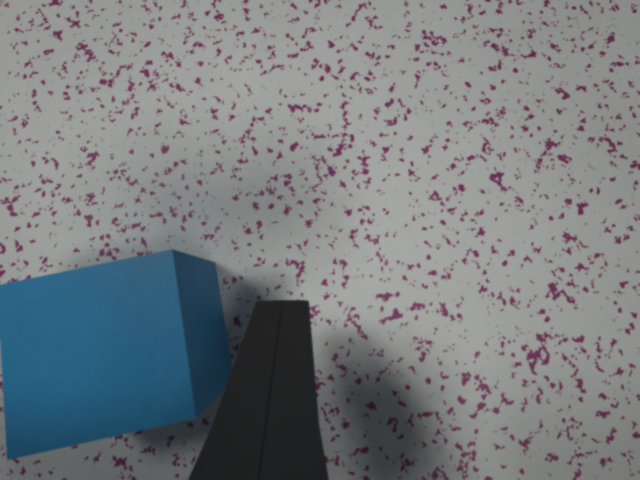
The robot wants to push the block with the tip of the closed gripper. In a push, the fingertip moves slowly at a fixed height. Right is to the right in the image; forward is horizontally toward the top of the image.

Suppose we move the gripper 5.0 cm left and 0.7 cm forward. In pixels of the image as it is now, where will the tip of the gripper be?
(100, 279)

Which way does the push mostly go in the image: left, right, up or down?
left

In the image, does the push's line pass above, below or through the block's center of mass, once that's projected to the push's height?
Above it

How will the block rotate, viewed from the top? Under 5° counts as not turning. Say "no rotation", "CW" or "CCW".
CCW
